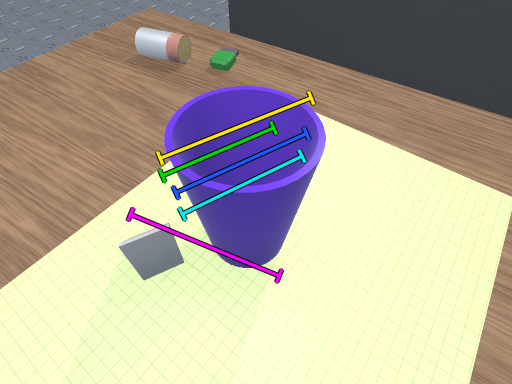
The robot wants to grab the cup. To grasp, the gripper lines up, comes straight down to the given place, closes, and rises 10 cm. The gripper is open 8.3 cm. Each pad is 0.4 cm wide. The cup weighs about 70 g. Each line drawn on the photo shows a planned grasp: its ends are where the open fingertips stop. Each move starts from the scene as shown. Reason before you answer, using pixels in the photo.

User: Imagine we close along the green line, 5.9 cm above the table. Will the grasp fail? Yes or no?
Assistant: Open fingertips: (162, 175) and (273, 127)
Way in: clear.
The fingers overlap it by 4.0 cm from their tips.
They meet a corner or a slope.
That's too steep for friction to hold.
Answer: Yes

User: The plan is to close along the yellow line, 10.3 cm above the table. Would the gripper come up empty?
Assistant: Open fingertips: (160, 158) and (311, 97)
Way in: clear.
Between the pads: nothing. They close 0.4 cm short of it.
Answer: Yes

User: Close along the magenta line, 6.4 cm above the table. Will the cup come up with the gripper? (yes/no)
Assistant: Open fingertips: (130, 214) and (279, 275)
Way in: clear.
Between the pads: nothing. They close 0.7 cm to the side of it.
Answer: no
